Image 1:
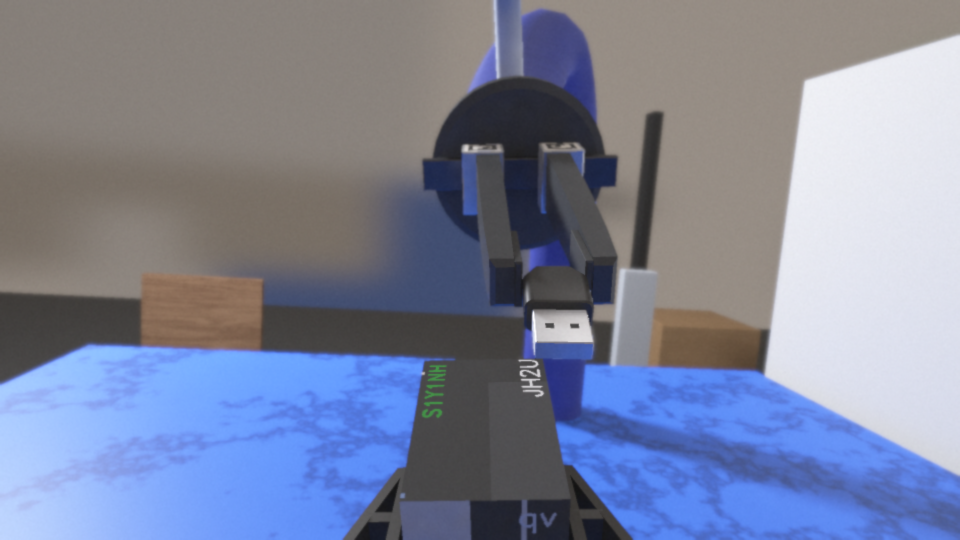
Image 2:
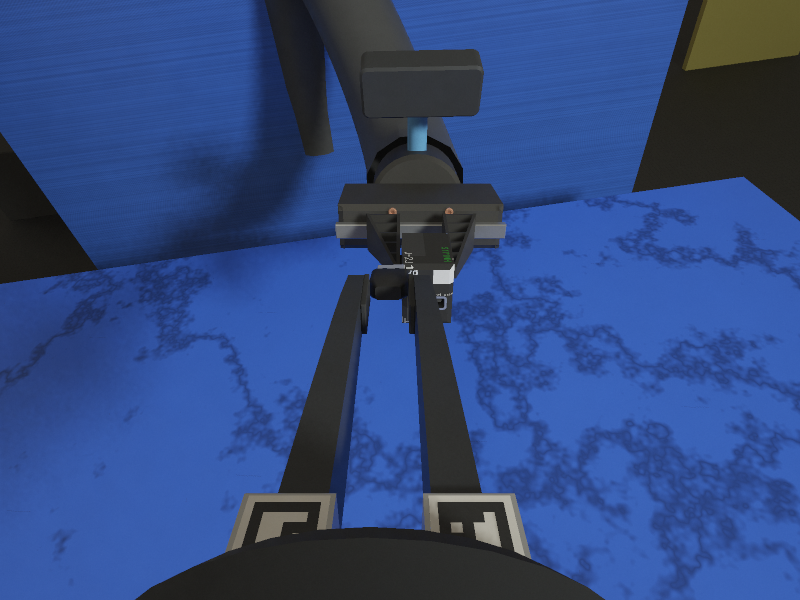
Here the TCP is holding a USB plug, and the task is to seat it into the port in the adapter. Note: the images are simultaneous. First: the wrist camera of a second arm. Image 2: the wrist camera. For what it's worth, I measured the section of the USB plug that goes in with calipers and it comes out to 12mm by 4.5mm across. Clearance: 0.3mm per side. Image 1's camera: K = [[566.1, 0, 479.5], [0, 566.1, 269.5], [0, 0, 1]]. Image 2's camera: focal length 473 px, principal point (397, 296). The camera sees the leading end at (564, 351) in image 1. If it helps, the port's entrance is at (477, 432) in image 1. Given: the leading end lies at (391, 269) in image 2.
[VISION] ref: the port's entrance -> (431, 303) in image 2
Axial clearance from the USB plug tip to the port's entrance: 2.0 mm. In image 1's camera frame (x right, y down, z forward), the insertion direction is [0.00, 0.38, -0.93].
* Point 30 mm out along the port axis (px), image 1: (477, 359)
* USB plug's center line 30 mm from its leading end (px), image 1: (552, 276)
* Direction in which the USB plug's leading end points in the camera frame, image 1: [-0.03, 0.51, -0.86]
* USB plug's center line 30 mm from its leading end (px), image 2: (388, 293)
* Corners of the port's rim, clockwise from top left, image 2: (417, 298), (444, 298), (444, 307), (417, 307)
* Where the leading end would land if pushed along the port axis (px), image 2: (391, 267)
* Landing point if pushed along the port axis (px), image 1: (565, 356)
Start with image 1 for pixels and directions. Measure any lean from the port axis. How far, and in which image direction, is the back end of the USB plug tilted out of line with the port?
3° to the right
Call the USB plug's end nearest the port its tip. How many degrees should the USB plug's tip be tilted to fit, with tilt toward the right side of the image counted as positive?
3°
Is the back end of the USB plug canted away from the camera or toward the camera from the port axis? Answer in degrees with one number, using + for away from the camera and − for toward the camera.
-8
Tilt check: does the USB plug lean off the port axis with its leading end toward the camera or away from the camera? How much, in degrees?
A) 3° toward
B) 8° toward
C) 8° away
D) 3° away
C
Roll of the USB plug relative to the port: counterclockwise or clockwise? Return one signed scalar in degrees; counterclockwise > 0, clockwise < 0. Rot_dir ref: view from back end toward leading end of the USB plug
1
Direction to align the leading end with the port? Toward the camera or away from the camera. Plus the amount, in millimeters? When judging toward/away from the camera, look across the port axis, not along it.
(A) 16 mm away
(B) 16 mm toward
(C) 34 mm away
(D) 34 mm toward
A
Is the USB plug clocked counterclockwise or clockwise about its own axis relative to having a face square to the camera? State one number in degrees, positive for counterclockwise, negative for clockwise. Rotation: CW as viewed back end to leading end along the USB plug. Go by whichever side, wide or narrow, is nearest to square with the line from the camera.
11
